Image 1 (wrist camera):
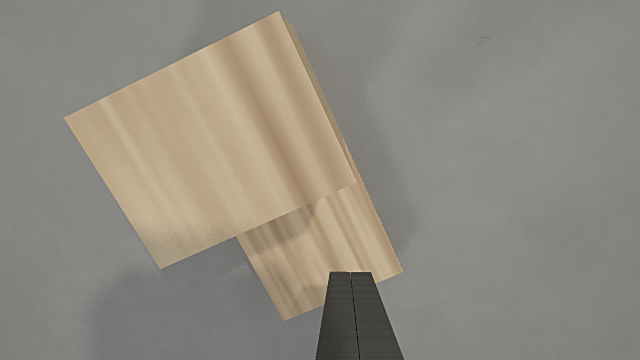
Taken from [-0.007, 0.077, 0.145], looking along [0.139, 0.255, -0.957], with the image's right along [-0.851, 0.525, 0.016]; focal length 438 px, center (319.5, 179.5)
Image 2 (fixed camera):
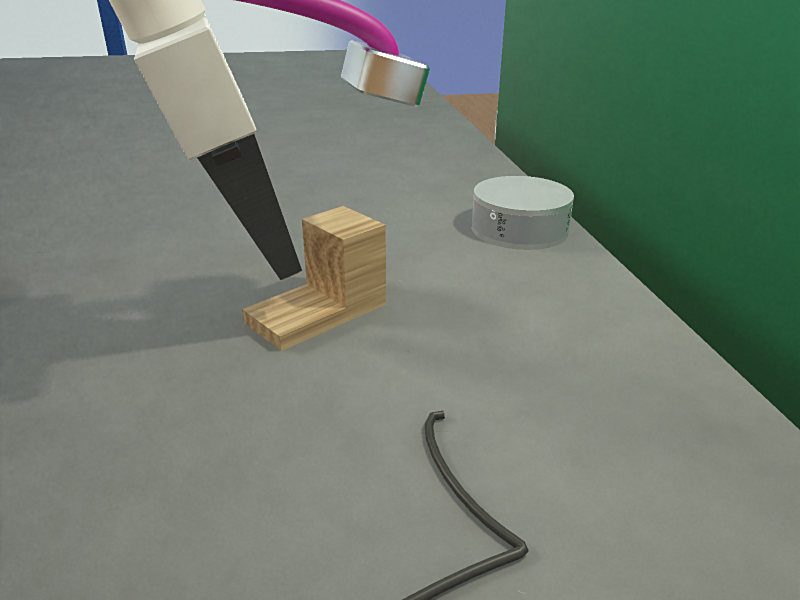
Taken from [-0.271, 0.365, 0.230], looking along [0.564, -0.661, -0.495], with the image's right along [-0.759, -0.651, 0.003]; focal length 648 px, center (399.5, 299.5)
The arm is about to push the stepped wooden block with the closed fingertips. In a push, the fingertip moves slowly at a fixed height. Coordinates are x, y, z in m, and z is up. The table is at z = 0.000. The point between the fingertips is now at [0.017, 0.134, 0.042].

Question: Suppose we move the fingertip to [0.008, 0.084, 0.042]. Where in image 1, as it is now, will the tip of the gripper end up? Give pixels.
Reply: [273, 106]

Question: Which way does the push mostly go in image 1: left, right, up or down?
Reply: up

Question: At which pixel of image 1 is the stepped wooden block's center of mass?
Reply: [257, 151]

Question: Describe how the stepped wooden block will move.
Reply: It slides, and turns counterclockwise by about 25° (seen from above).

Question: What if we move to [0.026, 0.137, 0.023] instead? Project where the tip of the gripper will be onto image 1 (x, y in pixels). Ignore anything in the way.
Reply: [324, 275]

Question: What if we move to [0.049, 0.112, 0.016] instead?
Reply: [220, 240]
